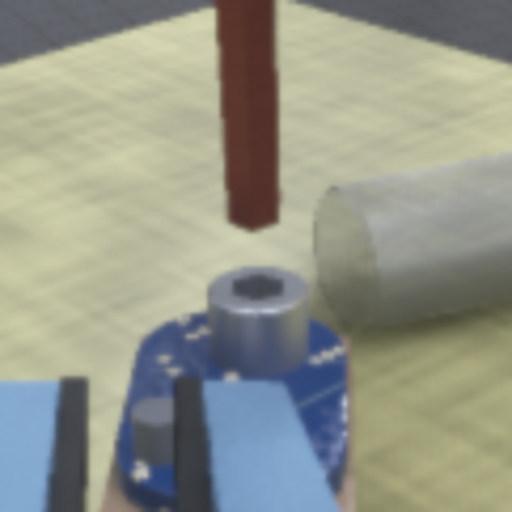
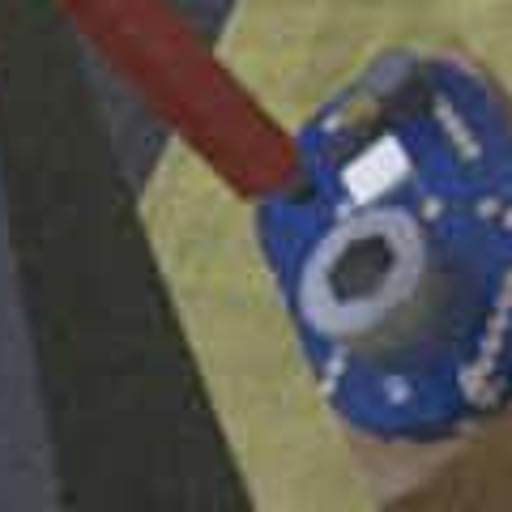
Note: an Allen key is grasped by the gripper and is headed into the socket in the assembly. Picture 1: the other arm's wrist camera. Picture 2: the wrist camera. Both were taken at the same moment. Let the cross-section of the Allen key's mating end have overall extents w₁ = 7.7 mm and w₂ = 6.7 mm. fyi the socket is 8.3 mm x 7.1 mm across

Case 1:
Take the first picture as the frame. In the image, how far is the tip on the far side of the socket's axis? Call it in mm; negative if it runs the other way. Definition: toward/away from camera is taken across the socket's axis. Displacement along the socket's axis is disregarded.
-4

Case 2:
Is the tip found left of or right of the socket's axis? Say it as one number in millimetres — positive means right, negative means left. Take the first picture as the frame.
0

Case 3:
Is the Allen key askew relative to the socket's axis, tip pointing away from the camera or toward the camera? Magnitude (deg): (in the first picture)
Away, 18°

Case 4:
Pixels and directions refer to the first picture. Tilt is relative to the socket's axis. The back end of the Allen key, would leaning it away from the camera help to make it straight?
Yes

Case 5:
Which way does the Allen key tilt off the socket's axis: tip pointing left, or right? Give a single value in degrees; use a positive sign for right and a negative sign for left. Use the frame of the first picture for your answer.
1
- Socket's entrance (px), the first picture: [257, 287]
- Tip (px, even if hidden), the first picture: [254, 215]
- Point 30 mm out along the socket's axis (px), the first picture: [255, 75]
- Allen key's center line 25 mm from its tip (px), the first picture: [248, 55]
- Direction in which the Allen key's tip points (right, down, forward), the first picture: [0.10, 0.63, 0.77]
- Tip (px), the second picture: [273, 175]
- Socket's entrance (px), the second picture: [360, 268]
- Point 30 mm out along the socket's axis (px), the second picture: [167, 103]
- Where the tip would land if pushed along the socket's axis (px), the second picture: [348, 239]
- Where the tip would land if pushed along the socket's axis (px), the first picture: [255, 301]

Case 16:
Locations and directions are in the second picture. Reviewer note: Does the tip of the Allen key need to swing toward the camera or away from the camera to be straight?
The tip needs to swing 17° away from the camera.

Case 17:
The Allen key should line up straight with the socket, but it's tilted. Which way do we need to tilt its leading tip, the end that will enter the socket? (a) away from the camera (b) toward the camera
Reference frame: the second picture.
a
